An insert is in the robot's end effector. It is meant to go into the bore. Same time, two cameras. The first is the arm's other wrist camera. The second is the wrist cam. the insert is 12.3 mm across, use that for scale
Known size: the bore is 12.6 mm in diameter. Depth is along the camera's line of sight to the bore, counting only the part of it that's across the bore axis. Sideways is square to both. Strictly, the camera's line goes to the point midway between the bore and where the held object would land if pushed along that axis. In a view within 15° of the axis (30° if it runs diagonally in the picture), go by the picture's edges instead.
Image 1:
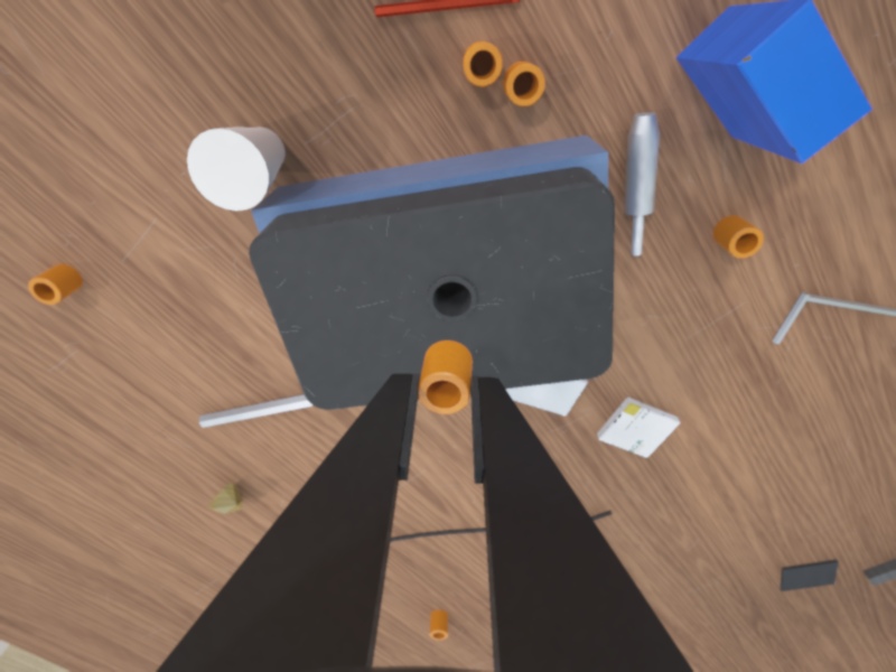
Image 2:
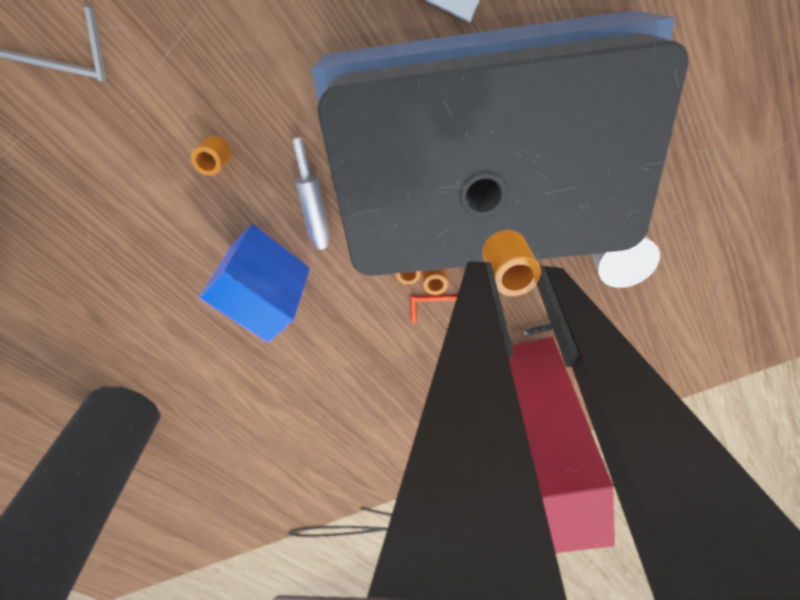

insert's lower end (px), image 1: (448, 360)
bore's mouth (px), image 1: (452, 299)
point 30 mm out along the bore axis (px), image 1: (451, 351)
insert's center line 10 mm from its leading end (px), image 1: (445, 384)
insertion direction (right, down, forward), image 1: [0.02, -0.53, 0.85]
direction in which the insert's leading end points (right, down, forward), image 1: [0.08, -0.52, 0.85]
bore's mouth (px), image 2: (483, 195)
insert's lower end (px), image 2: (503, 249)
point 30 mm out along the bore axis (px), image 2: (498, 238)
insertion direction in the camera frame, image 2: [0.01, -0.60, 0.80]
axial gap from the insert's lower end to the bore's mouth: 35.3 mm
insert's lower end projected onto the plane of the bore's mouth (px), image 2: (485, 197)
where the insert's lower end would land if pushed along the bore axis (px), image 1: (450, 297)
